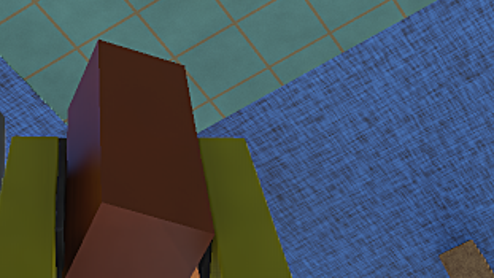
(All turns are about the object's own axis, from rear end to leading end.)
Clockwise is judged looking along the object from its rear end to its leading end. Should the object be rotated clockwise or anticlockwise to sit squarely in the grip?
Anticlockwise

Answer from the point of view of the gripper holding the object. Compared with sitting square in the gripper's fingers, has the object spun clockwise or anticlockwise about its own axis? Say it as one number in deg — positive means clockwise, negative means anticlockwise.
20

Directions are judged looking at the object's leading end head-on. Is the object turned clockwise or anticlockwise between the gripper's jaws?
Anticlockwise

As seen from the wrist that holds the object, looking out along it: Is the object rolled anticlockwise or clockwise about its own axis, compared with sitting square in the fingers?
Clockwise
